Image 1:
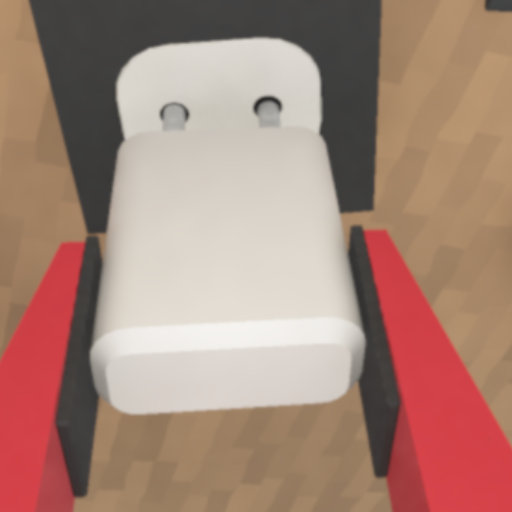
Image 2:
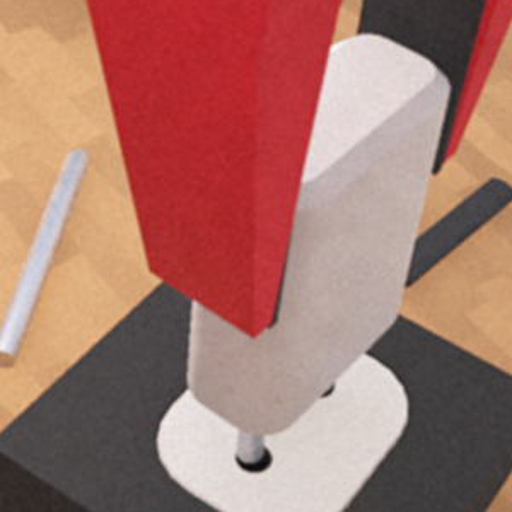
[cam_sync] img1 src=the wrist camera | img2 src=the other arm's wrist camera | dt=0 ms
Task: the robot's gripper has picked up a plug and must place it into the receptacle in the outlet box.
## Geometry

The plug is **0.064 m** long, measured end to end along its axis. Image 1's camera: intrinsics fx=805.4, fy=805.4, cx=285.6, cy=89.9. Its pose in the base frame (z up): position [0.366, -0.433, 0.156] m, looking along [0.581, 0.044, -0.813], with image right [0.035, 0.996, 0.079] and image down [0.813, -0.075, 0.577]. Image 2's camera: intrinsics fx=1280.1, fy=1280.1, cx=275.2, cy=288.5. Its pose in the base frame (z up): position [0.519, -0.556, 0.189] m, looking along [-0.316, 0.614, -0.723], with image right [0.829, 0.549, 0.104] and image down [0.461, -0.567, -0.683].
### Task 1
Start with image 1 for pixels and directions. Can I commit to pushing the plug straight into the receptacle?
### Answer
Not yet. Turn the plug 3° anticlockwise, as seen from its rear end. Then push it straight in.
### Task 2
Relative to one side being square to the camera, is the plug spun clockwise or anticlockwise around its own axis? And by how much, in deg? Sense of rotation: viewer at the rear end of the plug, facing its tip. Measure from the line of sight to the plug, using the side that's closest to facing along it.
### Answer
0°
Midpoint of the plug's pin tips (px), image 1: [221, 110]
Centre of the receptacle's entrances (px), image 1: [221, 110]
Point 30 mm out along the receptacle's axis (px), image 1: [223, 214]
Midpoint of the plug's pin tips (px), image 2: [284, 417]
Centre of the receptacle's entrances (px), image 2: [286, 420]
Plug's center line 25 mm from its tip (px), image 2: [301, 312]
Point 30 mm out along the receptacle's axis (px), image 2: [309, 294]
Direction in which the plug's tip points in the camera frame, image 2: [-0.09, 0.70, 0.71]
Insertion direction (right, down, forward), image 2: [-0.10, 0.68, 0.72]
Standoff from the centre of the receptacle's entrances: 0.2 mm
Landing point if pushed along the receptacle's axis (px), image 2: [284, 418]
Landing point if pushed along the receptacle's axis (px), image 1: [221, 109]
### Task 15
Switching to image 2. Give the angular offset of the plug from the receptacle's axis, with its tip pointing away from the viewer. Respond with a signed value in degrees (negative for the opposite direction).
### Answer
-1
